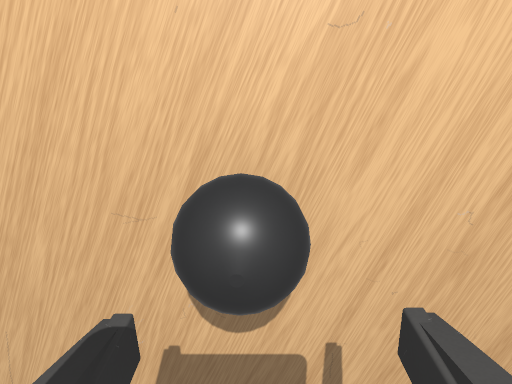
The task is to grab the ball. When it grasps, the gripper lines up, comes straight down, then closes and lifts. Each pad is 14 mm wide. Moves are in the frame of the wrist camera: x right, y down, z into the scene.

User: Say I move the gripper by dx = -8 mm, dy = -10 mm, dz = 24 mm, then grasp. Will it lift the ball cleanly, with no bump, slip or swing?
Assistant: No.
